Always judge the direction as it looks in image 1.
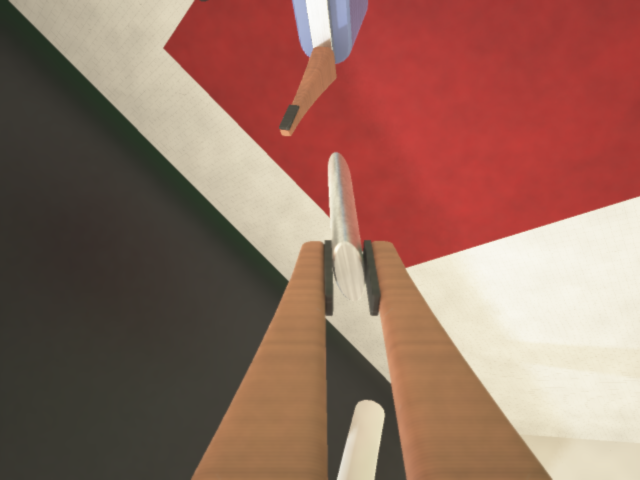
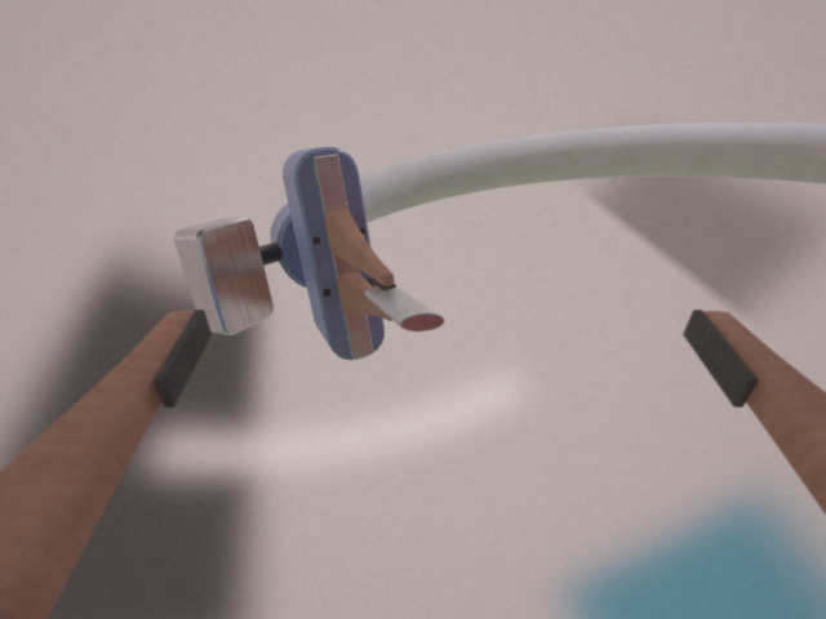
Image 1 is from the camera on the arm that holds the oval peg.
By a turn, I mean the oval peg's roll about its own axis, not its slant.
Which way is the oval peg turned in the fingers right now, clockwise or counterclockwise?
counterclockwise
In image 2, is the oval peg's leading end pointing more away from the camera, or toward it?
toward
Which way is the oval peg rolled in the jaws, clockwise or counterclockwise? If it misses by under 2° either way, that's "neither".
counterclockwise
